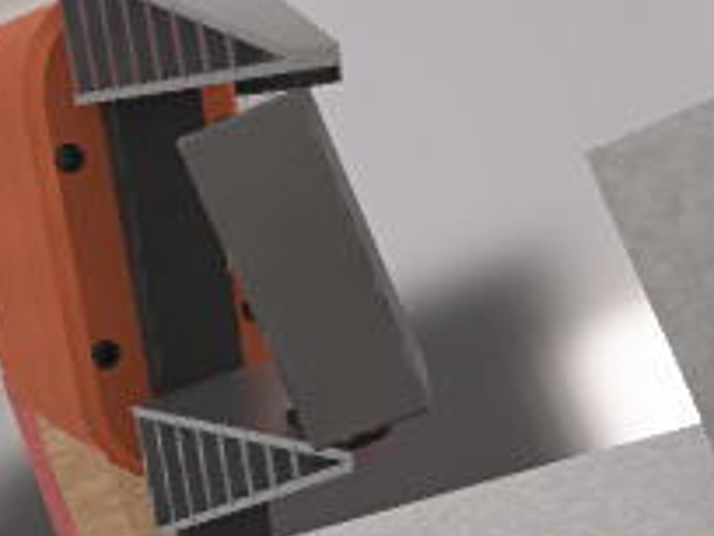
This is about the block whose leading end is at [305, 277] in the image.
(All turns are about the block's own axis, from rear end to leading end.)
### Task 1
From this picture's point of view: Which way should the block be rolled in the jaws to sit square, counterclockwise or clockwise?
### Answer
Clockwise
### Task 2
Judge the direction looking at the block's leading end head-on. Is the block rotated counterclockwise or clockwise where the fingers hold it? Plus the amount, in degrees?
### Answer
Counterclockwise, 15.0°
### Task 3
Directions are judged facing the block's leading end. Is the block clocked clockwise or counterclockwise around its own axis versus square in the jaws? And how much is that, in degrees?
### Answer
Counterclockwise, 15.0°
